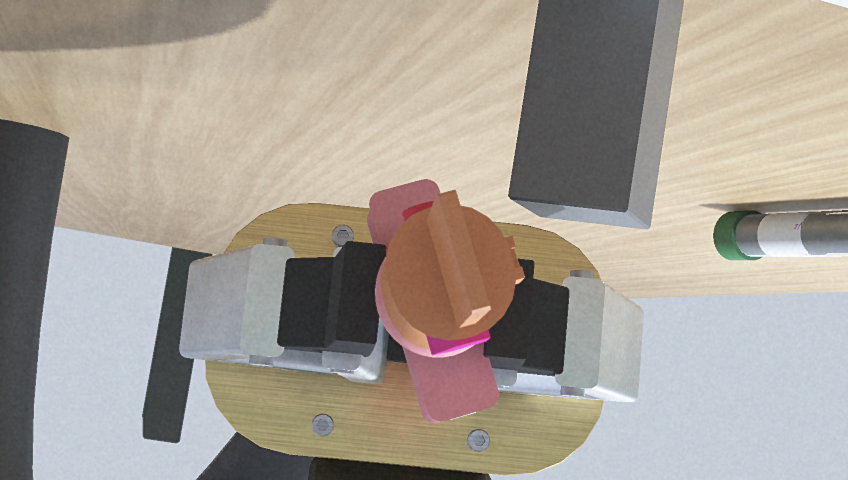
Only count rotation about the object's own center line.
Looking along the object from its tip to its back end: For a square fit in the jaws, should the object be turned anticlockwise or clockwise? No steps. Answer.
Clockwise
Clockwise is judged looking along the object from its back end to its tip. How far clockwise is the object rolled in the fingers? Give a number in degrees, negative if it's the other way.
+21.5
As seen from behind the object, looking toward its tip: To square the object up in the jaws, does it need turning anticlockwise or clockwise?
Anticlockwise
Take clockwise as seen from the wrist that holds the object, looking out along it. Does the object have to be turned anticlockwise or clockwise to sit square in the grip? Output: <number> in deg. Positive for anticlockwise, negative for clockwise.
+21.5
